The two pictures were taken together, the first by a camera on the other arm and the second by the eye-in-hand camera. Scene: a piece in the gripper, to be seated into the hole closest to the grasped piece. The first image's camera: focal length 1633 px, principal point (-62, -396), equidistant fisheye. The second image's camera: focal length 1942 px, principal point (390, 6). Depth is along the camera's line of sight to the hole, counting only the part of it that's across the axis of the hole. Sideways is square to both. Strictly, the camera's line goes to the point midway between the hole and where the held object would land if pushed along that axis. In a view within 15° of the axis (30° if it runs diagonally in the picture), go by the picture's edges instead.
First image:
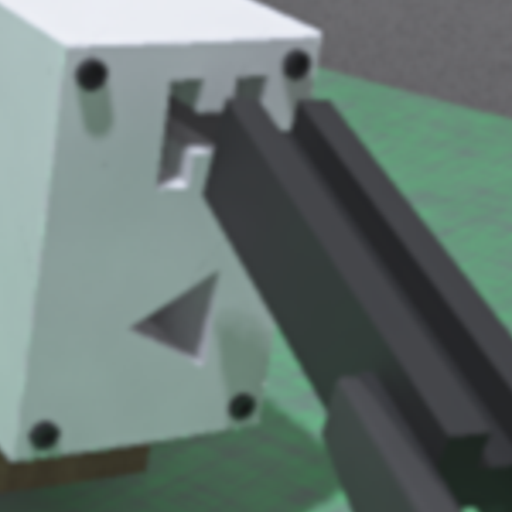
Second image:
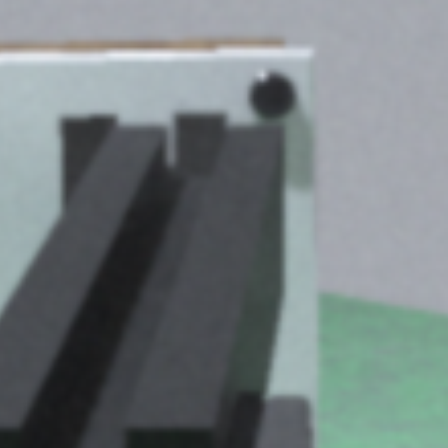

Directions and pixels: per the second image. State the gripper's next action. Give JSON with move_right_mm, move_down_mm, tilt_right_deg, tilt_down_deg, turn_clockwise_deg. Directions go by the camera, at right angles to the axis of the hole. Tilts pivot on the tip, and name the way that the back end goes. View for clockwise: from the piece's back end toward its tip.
{"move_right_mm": -6.0, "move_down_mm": -0.4, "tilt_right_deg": 11, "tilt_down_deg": -11, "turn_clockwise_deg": 0}

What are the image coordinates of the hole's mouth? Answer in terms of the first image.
(212, 131)

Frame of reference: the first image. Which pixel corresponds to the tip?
(265, 147)

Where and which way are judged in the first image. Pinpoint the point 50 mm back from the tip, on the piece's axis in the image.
(370, 304)

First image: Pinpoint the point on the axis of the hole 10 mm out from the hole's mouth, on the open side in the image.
(241, 149)

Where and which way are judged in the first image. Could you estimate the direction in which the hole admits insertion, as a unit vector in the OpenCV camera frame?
[-0.36, -0.04, 0.93]

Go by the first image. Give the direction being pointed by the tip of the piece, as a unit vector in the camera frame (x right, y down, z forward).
[-0.15, -0.20, 0.97]

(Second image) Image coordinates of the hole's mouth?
(146, 197)

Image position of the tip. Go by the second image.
(201, 206)

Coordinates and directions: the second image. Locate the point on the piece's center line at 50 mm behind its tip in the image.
(150, 348)

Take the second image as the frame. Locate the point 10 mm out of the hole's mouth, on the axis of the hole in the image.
(151, 204)

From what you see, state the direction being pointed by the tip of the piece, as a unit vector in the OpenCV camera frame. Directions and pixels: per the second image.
[0.00, -0.17, 0.99]

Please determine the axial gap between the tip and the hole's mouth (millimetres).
8.9 mm

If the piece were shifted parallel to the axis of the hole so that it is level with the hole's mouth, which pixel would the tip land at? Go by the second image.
(194, 200)

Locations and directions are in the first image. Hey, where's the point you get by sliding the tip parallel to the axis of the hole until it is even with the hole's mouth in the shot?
(240, 132)

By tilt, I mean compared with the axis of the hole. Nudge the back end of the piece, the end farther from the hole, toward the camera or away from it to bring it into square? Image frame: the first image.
Away from it
